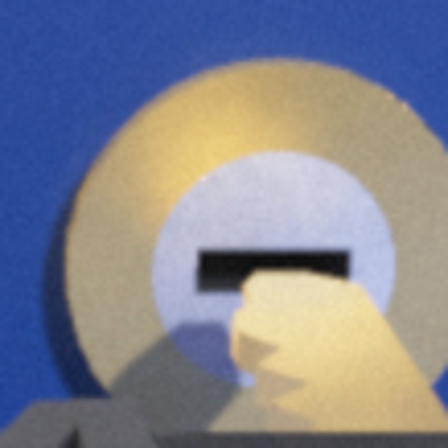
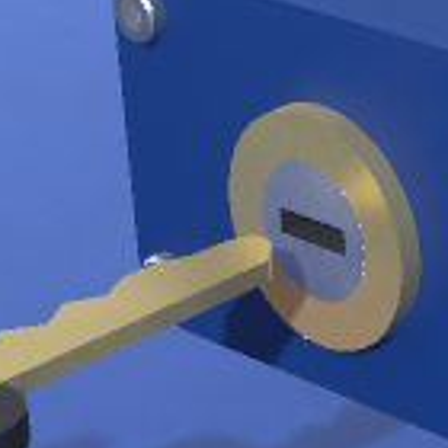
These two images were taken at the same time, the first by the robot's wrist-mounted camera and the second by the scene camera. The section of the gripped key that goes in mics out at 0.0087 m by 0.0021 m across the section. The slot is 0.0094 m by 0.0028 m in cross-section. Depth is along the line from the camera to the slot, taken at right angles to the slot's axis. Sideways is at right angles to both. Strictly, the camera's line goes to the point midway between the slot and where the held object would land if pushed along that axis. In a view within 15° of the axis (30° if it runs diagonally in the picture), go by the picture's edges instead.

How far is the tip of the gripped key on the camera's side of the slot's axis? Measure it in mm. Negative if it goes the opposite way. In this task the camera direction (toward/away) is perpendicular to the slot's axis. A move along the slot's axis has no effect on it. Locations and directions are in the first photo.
0.5
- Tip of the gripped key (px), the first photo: [277, 290]
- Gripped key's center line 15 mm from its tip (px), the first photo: [314, 358]

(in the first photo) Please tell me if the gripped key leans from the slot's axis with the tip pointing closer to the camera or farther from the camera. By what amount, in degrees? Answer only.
0.0°
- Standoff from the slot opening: 5.8 mm

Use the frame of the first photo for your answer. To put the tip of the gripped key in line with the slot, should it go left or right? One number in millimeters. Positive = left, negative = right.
-0.3

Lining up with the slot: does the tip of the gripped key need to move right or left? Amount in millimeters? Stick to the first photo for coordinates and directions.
0.3 mm right
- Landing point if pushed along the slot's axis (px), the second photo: [308, 227]
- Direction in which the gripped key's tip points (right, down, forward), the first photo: [0.00, -0.34, 0.94]
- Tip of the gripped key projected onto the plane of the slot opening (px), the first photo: [264, 266]
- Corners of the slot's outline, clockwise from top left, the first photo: [196, 248], [351, 248], [349, 294], [195, 294]
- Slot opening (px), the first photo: [273, 271]
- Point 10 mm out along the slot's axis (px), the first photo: [296, 313]
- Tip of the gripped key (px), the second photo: [262, 247]
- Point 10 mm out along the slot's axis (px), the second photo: [233, 267]
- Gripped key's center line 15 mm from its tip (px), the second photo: [136, 304]
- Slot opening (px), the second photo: [312, 231]
